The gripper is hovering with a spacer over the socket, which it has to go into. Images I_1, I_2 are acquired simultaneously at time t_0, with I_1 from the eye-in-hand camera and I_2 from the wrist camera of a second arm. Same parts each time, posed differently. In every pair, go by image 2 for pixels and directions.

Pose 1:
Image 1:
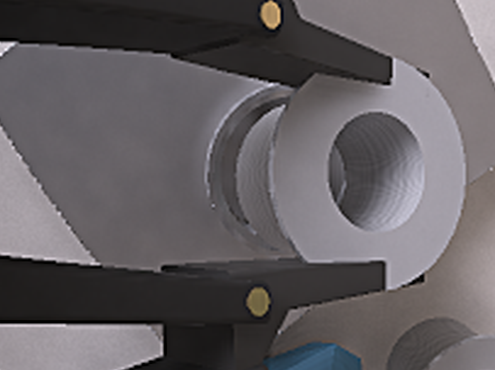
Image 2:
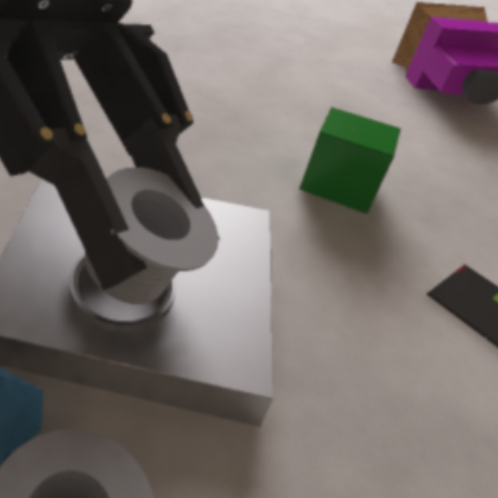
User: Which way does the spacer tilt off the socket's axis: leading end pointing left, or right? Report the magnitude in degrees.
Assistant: Left, 19.9°
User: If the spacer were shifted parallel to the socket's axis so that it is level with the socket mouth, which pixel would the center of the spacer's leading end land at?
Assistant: (124, 279)
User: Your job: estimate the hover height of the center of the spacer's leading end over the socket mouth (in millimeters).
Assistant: 9.1 mm

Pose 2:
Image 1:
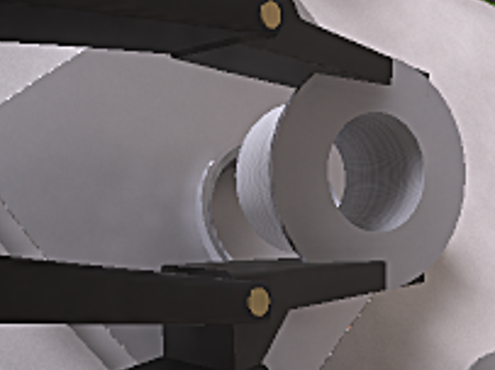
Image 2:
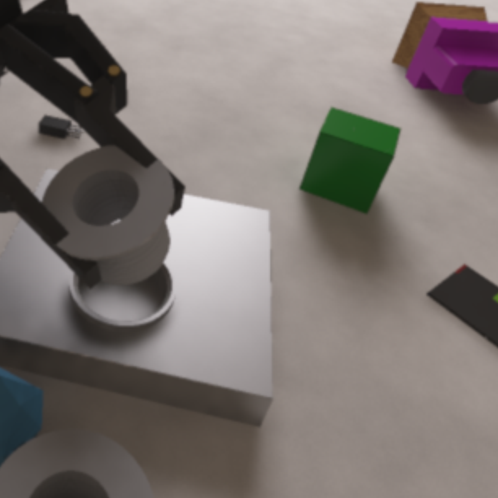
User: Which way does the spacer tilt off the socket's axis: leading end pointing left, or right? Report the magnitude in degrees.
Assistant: Right, 16.5°
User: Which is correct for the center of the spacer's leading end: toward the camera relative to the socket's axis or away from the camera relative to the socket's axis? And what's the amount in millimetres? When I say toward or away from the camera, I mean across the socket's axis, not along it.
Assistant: Away, 3.2 mm
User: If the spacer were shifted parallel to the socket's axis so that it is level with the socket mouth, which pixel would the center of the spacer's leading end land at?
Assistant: (122, 274)
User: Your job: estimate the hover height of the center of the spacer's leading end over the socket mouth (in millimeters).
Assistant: 18.7 mm

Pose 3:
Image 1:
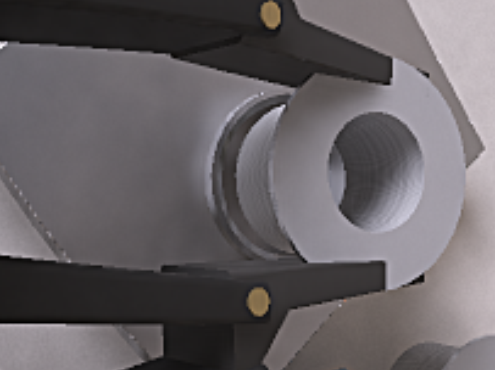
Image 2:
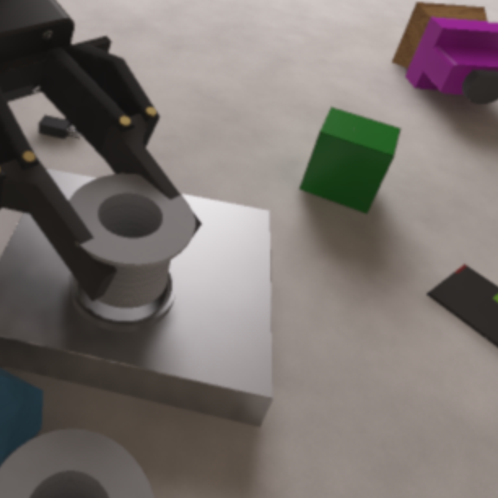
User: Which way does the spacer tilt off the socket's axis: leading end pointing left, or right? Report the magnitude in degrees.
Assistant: 0.0°
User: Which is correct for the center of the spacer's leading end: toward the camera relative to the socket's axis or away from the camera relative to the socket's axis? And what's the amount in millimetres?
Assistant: 0.0 mm
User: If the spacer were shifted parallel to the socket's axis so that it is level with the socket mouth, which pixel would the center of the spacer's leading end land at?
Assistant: (123, 279)
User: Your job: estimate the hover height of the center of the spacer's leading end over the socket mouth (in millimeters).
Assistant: 5.0 mm

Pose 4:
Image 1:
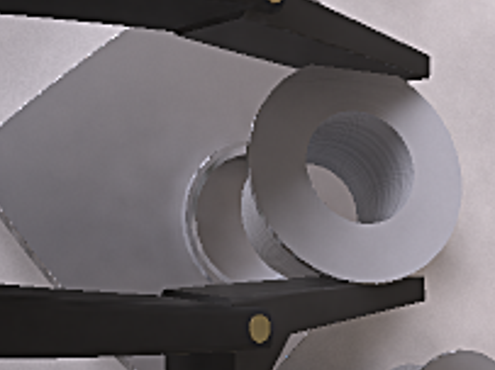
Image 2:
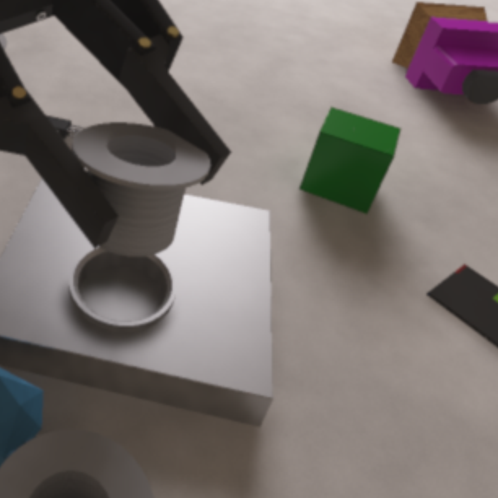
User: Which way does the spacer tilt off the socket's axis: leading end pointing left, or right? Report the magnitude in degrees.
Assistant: Left, 3.4°
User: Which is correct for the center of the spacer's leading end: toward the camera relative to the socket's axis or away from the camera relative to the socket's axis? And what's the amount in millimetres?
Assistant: Toward, 2.2 mm
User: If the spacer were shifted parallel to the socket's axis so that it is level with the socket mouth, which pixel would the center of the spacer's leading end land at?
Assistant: (121, 283)
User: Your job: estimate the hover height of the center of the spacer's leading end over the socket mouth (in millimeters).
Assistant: 33.6 mm

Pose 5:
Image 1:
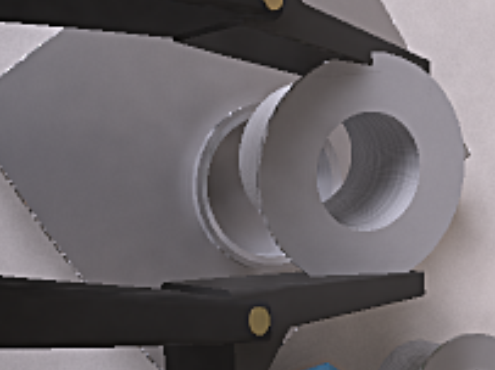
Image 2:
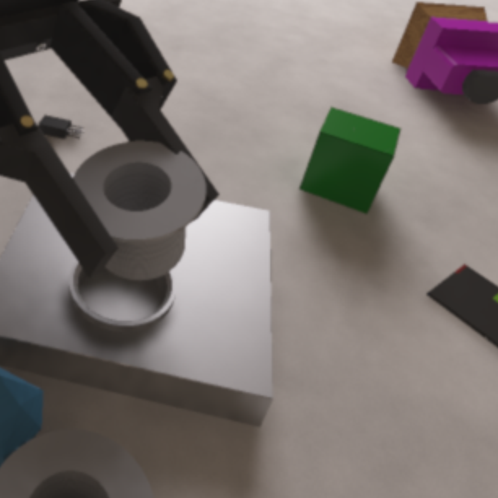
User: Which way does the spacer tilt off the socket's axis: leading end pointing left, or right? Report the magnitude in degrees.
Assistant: Right, 6.8°
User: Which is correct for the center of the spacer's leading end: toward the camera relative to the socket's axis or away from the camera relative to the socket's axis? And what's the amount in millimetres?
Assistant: Away, 3.9 mm
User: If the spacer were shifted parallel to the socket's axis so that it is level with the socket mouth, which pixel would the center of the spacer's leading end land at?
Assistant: (136, 274)
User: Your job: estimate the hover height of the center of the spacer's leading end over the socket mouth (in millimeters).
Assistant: 20.1 mm
